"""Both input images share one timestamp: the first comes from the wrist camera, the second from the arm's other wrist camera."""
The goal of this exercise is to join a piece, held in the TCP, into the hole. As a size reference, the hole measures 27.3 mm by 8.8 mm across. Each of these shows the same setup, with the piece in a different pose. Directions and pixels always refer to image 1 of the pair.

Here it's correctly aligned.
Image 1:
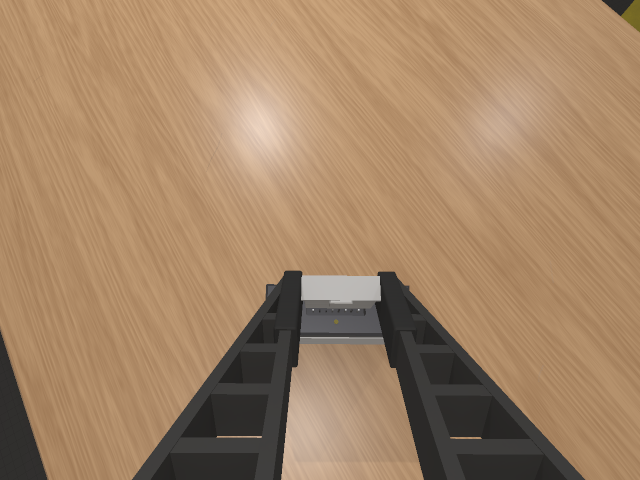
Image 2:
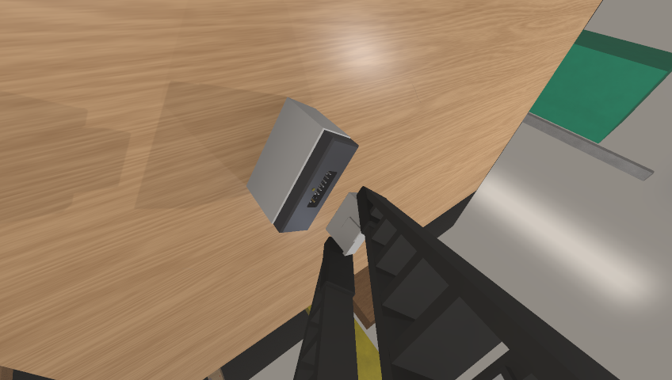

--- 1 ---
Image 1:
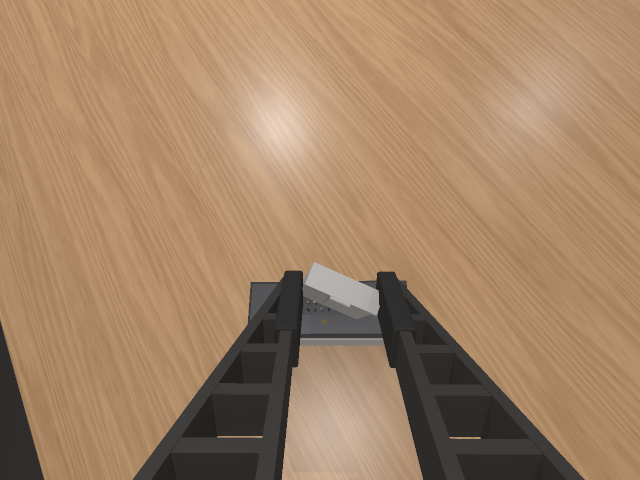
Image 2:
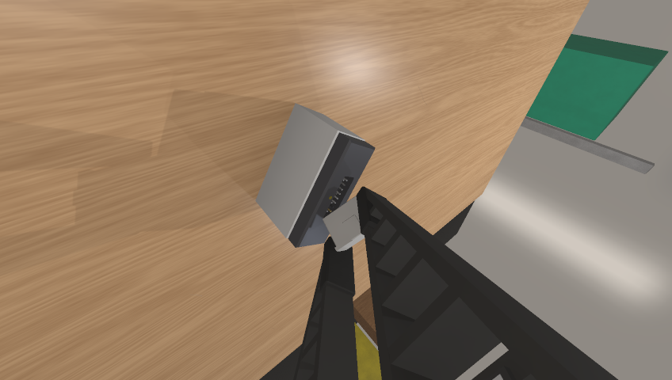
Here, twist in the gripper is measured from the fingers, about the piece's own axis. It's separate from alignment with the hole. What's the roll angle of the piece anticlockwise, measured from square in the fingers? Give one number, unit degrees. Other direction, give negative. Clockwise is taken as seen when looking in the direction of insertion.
-21
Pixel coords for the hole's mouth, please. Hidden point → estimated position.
(324, 304)
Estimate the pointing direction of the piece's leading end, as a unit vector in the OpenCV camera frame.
[-0.24, 0.30, 0.92]
